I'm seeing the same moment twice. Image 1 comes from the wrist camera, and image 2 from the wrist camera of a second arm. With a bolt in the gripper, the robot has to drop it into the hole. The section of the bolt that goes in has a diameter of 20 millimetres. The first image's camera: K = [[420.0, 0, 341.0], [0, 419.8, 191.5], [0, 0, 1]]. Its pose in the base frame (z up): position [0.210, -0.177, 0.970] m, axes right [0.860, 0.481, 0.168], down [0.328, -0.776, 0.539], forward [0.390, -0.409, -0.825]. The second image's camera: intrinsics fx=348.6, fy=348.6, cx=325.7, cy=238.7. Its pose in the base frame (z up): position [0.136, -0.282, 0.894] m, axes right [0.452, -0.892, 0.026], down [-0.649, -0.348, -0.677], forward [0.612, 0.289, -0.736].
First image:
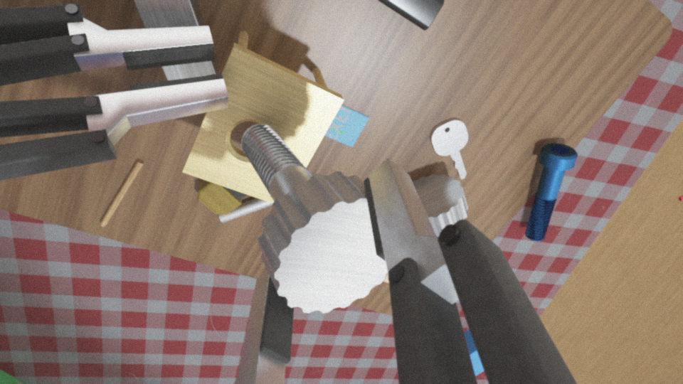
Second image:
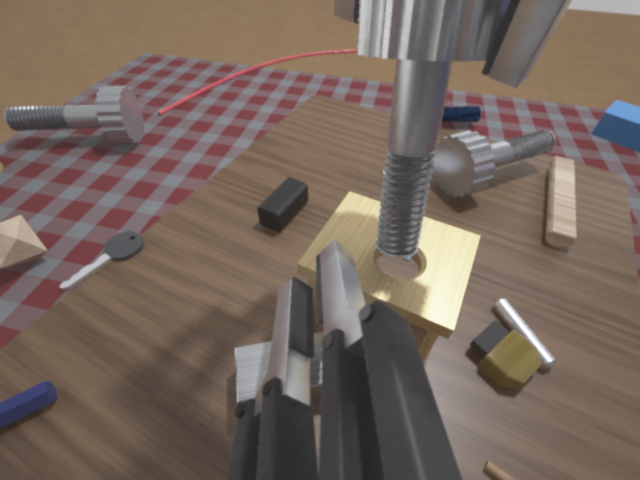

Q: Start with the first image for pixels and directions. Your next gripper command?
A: Swing the bolt's back end 16° left, pivoting on its tip. Shift the bolt 4.5 mm left and 1.8 mm farther from the camera. Then guide it straight in.
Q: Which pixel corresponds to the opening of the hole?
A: (250, 141)
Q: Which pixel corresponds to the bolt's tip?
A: (259, 140)
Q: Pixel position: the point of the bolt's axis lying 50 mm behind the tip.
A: (293, 188)
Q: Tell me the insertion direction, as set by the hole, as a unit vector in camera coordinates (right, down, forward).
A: [-0.17, -0.54, 0.83]
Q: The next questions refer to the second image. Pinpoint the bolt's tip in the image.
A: (396, 247)
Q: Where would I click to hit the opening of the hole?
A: (400, 258)
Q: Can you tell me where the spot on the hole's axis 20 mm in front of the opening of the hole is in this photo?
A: (408, 228)
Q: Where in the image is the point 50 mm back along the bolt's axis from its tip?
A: (412, 141)
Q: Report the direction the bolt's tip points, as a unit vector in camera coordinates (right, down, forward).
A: [-0.02, 0.85, 0.52]
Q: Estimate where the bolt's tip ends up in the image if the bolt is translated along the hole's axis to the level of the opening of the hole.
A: (395, 251)
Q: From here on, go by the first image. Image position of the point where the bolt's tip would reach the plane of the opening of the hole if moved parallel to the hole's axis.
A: (259, 138)
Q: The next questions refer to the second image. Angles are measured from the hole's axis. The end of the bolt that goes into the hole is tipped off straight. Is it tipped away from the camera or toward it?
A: toward
